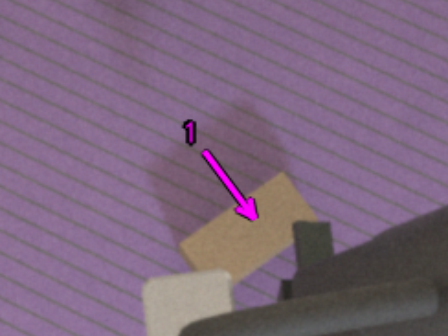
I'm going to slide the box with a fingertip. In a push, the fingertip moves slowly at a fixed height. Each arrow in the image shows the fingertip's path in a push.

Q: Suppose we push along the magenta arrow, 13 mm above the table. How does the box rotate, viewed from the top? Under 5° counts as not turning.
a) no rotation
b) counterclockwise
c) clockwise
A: c
